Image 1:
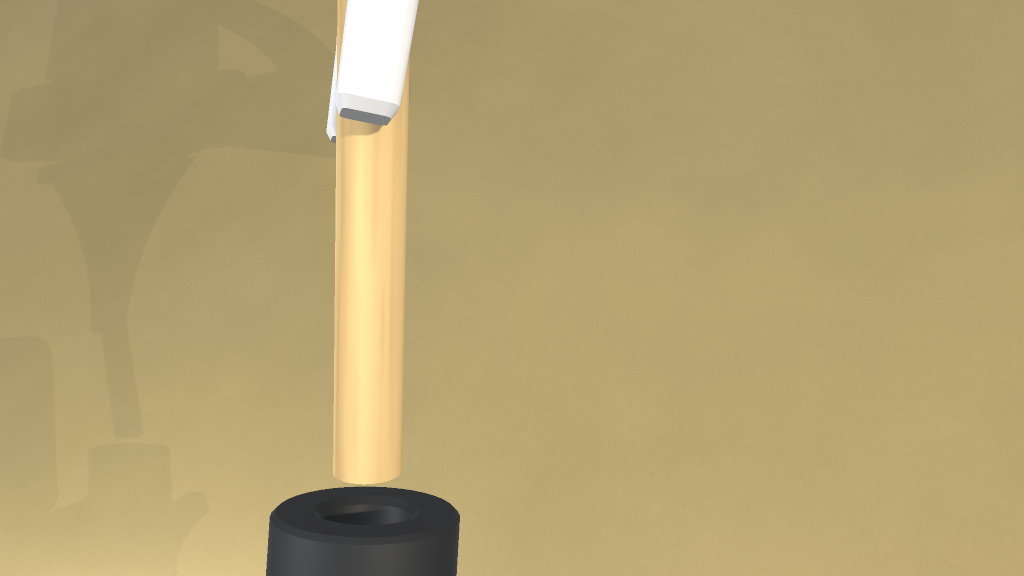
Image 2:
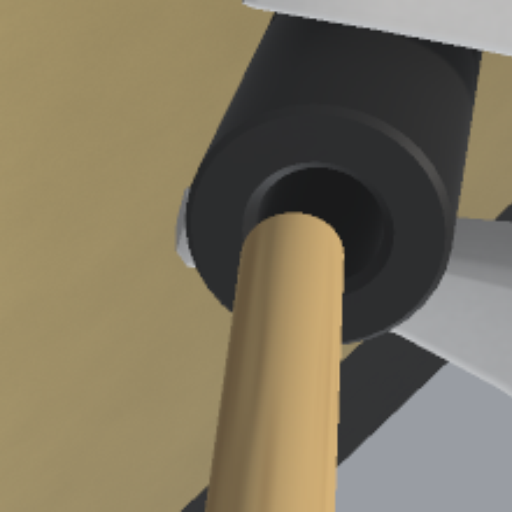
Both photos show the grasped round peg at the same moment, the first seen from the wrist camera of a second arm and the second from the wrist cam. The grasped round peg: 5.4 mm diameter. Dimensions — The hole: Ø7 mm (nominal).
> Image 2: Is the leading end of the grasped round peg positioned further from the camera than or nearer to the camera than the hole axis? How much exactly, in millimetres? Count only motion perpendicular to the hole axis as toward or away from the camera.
Further, 0.4 mm
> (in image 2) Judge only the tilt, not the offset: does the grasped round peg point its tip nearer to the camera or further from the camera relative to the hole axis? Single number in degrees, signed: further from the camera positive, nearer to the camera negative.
-1
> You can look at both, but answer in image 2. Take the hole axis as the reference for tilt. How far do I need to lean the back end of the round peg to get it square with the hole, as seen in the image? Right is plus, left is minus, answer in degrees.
-7°
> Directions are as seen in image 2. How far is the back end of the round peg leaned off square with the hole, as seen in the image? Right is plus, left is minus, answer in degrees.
7°
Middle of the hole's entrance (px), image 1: [367, 508]
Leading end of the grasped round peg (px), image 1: [367, 471]
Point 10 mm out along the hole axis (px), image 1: [375, 382]
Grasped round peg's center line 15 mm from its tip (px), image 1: [370, 285]
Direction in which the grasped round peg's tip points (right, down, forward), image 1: [-0.03, 0.99, 0.11]
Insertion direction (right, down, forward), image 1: [-0.06, 1.00, -0.02]
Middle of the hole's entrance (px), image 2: [318, 231]
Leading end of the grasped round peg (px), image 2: [292, 257]
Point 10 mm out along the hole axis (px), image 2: [286, 331]
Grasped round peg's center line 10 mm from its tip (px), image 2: [282, 374]
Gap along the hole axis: 2.7 mm
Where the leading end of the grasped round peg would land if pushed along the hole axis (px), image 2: [300, 232]
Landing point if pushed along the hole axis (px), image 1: [365, 505]
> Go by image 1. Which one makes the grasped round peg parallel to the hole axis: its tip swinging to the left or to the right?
Left
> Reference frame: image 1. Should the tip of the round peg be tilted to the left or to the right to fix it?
The tip should be tilted to the left.
